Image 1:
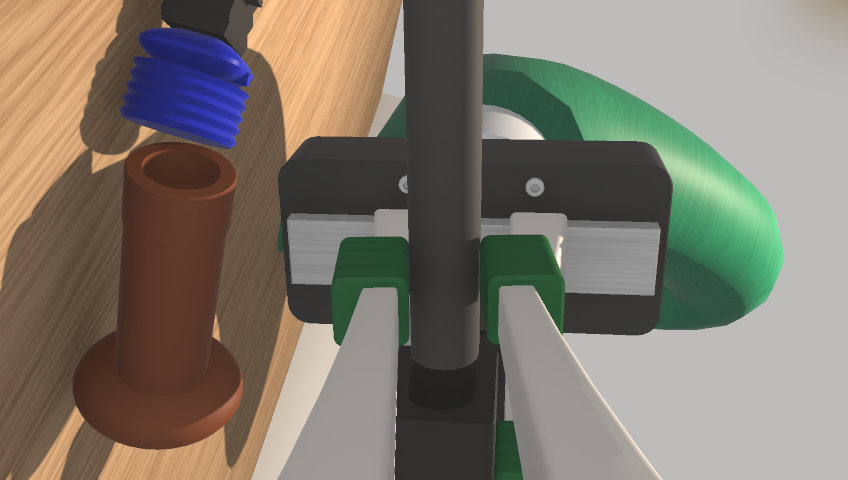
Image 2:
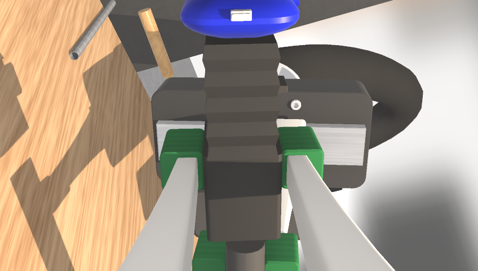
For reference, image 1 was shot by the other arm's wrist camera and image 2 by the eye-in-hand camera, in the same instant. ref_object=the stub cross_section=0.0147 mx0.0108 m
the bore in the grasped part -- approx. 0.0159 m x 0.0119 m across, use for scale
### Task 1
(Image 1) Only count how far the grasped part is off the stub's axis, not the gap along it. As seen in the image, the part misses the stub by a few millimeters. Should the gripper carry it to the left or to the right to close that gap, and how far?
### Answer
To the right, 0.6 mm
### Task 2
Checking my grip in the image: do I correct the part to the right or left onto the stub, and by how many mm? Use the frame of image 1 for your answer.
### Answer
Right, 0.6 mm
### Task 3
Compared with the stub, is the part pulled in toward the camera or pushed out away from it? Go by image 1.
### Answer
Pushed out
